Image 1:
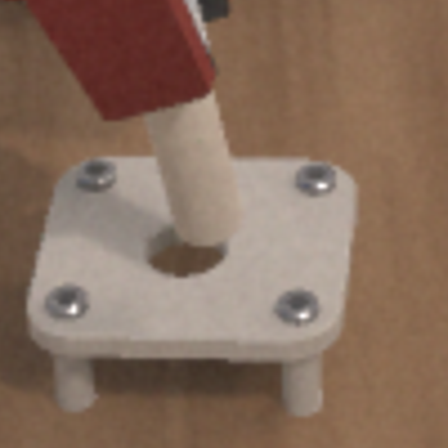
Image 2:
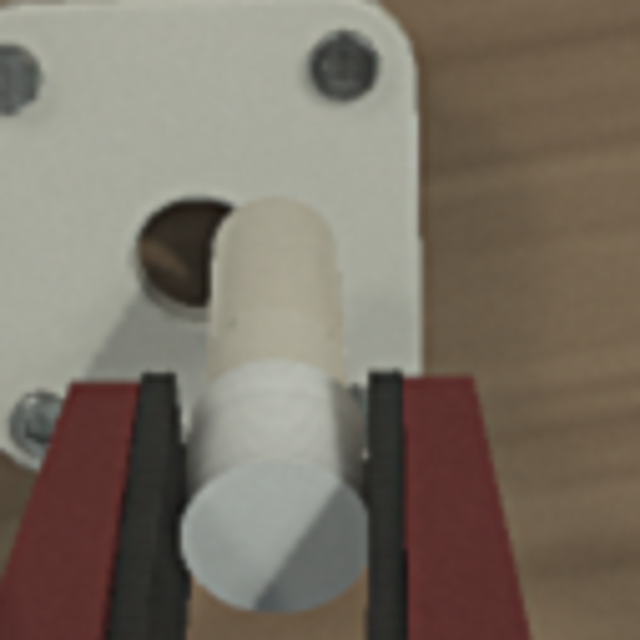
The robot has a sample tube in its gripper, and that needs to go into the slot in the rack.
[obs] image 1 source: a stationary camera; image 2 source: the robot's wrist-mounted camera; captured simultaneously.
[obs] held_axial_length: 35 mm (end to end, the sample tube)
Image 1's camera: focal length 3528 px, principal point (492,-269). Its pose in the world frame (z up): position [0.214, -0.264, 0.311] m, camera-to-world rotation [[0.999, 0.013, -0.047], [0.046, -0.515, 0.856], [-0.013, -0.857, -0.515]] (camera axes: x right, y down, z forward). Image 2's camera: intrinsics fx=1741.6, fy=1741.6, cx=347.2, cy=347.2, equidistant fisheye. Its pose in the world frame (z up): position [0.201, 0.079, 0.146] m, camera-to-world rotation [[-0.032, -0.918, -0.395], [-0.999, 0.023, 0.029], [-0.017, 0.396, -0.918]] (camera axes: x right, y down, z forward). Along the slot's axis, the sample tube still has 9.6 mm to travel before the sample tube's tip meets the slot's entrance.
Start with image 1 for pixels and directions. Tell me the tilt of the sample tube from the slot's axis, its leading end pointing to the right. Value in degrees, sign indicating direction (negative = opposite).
8.5
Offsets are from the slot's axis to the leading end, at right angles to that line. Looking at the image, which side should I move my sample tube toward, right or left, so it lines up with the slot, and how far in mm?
Left, 3.5 mm
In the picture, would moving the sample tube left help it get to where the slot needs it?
Yes
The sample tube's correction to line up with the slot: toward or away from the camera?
Away
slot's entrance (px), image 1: (185,248)
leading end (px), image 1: (211,225)
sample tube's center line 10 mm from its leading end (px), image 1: (195,166)
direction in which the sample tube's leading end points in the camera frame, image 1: [0.16, 0.82, 0.55]
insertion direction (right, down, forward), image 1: [0.01, 0.86, 0.51]
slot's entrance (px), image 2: (198,262)
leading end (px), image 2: (275,246)
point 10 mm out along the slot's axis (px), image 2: (185,309)
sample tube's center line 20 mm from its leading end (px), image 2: (275,393)
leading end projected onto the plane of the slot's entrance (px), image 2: (282,204)
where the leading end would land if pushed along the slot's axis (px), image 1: (215,283)
